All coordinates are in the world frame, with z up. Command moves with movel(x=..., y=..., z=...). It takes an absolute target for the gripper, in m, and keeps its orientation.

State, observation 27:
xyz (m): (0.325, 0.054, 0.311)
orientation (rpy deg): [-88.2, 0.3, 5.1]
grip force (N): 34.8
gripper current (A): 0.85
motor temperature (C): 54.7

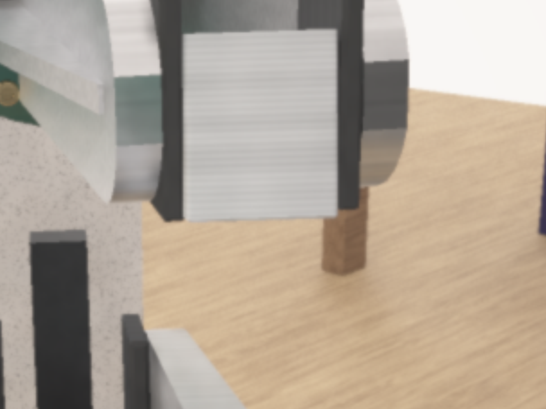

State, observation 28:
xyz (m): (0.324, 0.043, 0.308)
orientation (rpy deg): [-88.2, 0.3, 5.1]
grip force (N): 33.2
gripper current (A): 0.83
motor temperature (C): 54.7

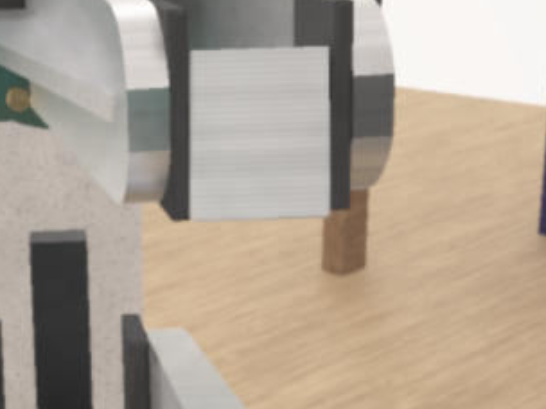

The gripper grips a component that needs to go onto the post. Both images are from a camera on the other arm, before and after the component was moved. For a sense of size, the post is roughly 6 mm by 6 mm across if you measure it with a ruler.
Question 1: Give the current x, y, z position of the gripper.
(0.324, 0.043, 0.308)
